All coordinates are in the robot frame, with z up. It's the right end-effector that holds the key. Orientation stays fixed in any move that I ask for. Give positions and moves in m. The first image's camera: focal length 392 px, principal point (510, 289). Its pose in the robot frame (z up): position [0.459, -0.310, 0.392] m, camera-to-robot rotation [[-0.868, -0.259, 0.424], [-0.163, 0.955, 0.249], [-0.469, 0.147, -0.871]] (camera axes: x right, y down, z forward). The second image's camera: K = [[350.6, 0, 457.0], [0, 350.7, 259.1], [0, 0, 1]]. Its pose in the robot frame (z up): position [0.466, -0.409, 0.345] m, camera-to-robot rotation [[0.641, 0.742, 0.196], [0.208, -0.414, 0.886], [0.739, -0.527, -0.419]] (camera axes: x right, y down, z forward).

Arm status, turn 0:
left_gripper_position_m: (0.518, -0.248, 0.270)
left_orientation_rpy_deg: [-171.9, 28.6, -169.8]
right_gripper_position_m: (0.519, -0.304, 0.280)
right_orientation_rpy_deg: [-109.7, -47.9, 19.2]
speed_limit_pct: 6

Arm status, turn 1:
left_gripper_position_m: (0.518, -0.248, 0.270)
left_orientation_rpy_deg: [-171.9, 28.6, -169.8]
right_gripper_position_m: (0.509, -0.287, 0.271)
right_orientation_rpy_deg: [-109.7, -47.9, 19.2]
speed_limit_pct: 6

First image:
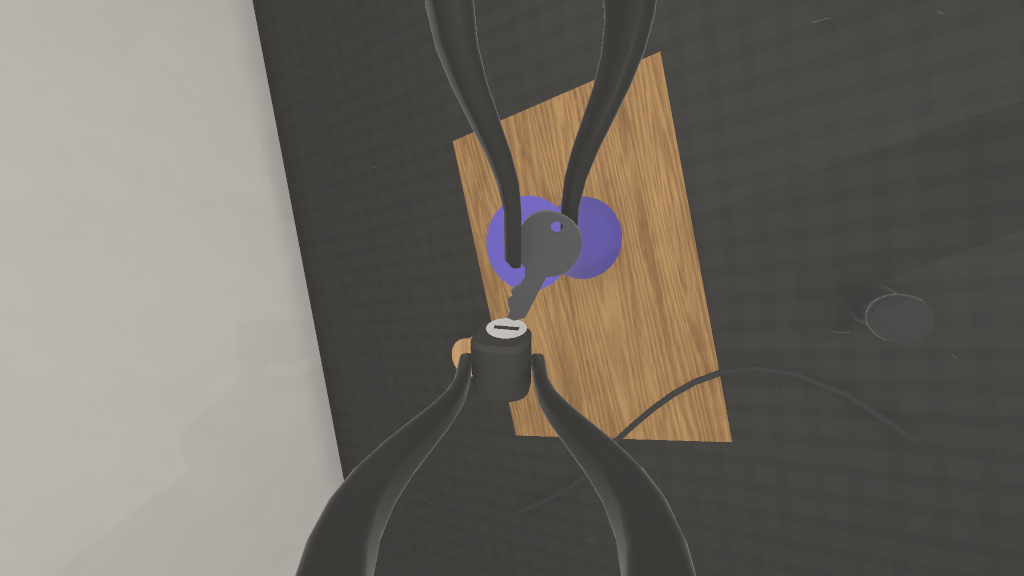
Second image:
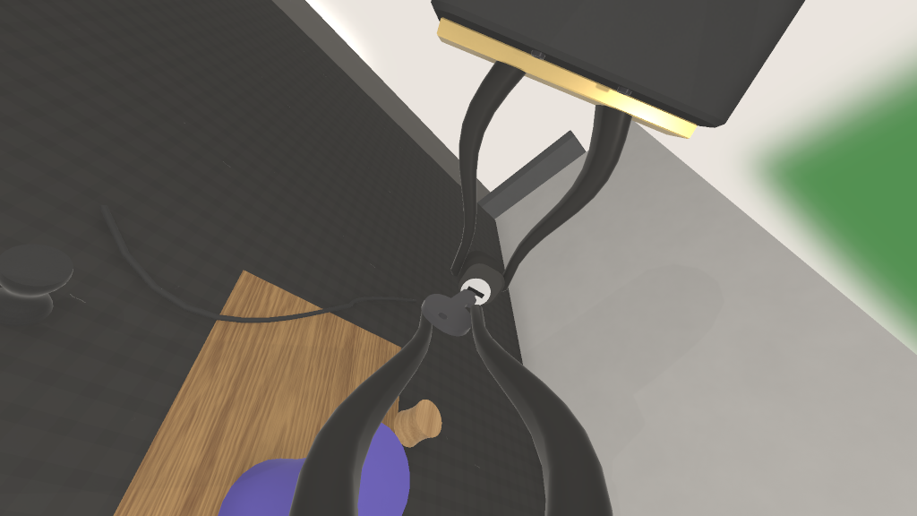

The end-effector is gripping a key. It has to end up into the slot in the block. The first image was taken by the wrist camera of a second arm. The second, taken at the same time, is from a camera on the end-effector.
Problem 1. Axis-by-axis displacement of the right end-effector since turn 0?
(-0.010, 0.017, -0.009)
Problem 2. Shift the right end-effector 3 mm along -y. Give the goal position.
(0.509, -0.290, 0.271)
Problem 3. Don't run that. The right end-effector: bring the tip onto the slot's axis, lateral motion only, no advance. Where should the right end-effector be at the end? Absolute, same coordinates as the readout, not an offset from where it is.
(0.511, -0.287, 0.272)
